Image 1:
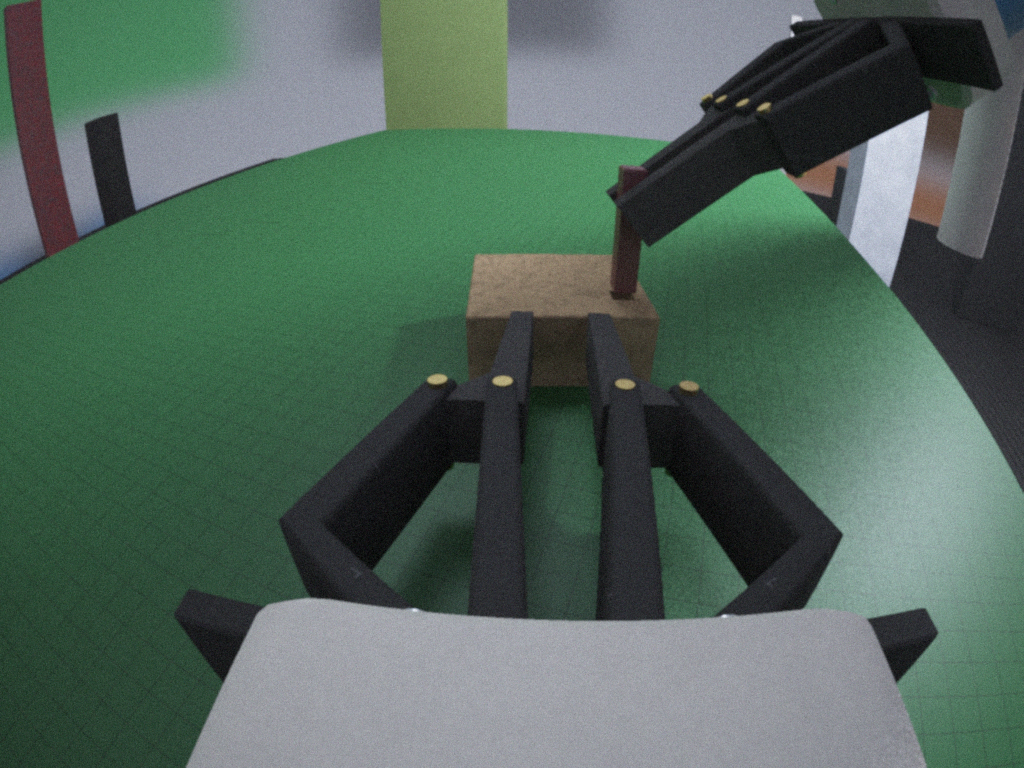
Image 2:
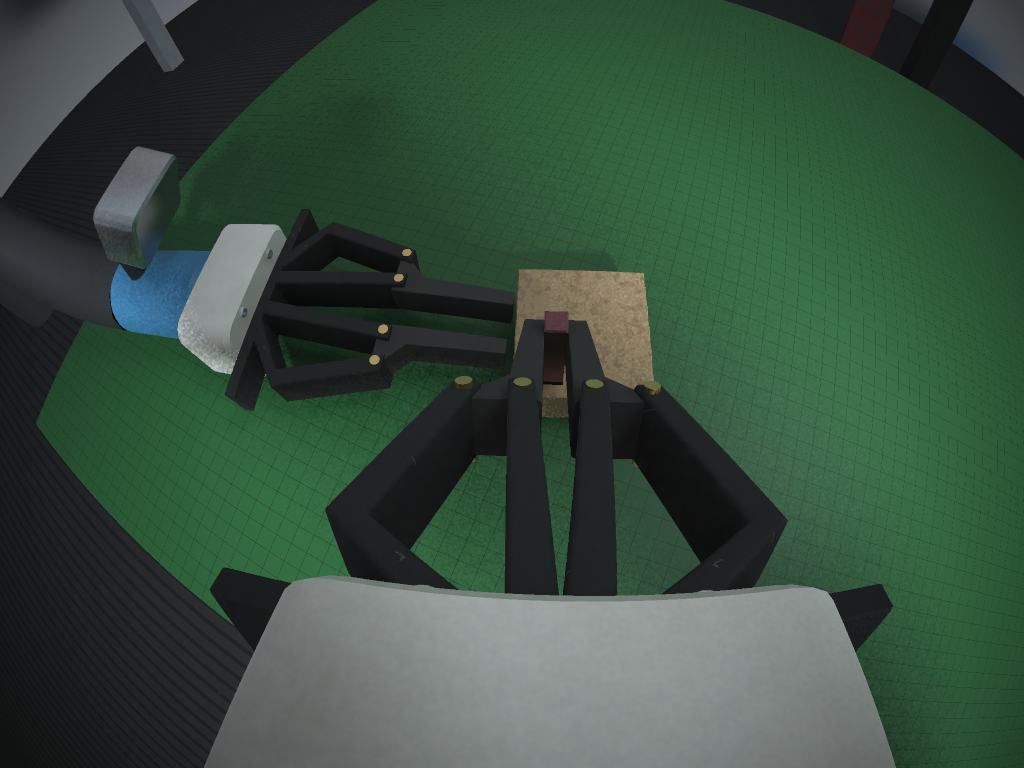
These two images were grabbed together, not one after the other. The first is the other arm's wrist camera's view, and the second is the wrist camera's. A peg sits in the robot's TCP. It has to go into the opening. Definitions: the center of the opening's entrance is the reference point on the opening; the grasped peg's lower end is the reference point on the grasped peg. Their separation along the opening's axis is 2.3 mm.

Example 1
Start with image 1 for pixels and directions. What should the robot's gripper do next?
It's lined up and straight, so slide it straight in.

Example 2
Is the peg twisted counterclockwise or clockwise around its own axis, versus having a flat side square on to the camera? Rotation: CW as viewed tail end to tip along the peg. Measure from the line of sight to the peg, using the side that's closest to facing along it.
counterclockwise
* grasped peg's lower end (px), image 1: (622,289)
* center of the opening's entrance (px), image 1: (622,295)
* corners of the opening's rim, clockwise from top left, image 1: (608,290), (630,290), (635,300), (612,300)
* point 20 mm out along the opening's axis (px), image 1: (627,243)
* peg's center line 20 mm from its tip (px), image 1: (627,236)
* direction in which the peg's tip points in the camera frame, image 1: [0.00, 0.83, 0.56]
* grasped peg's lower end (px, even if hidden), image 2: (553,373)
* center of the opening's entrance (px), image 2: (552,375)
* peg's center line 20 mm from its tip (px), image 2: (554,352)
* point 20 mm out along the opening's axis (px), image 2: (554,355)
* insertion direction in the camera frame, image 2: [0.06, 0.37, 0.93]
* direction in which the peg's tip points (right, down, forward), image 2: [0.06, 0.37, 0.93]
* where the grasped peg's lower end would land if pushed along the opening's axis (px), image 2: (552,375)
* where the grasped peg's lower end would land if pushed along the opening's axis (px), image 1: (622,295)
